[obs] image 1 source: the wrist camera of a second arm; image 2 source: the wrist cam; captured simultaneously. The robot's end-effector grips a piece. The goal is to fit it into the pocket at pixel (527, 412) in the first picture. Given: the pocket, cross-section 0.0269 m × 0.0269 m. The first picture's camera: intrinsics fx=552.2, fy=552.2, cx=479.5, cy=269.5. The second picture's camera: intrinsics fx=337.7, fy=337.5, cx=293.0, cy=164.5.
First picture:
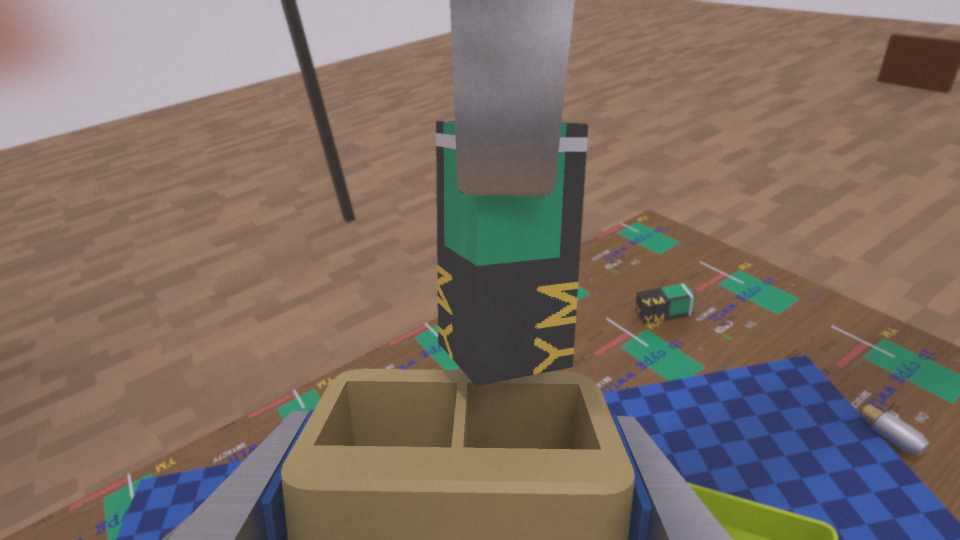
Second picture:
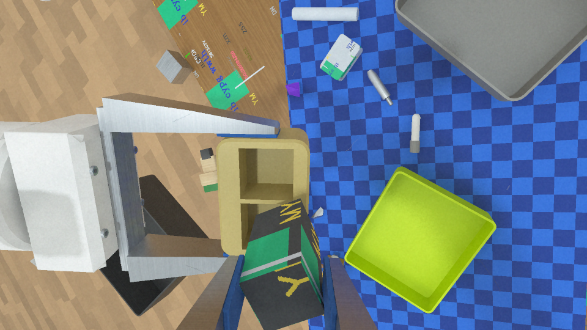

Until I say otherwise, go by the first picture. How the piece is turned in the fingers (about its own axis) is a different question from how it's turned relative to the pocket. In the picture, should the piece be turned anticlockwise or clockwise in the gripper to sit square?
clockwise

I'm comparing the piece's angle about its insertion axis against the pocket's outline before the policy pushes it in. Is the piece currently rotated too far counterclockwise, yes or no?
Yes.

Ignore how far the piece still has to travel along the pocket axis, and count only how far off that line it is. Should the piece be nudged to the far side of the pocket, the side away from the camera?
No

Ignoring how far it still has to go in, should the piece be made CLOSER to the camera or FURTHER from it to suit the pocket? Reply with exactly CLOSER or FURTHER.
CLOSER

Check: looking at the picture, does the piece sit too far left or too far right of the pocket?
Too far left
